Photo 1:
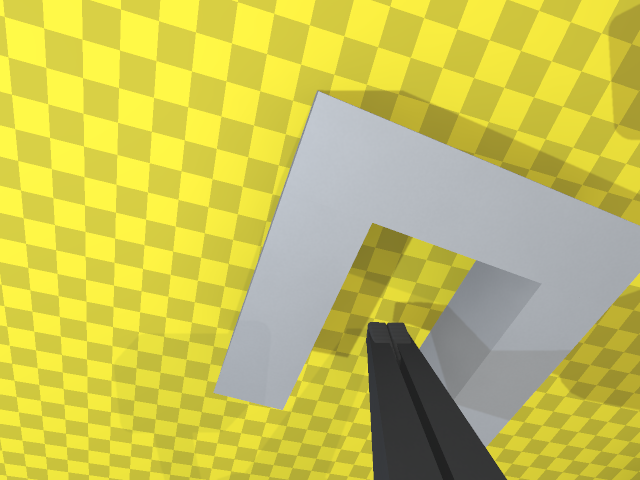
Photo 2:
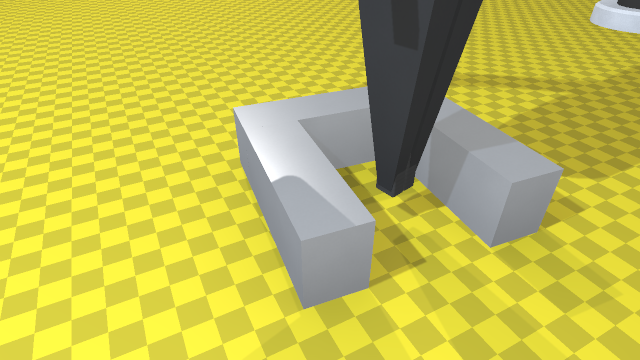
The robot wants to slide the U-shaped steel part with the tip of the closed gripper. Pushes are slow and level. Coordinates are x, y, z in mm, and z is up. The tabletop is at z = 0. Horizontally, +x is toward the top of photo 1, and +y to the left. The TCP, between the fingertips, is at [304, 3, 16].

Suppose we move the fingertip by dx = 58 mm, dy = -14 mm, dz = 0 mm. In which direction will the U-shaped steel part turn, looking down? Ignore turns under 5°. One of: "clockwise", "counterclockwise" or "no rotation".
no rotation

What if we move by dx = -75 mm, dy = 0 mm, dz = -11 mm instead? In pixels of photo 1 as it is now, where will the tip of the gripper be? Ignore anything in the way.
[368, 439]

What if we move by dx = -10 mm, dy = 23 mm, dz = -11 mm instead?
[322, 334]

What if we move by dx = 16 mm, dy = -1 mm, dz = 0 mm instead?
[390, 295]

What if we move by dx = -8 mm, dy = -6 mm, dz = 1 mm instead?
[399, 350]

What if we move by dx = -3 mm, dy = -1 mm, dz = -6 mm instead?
[384, 328]
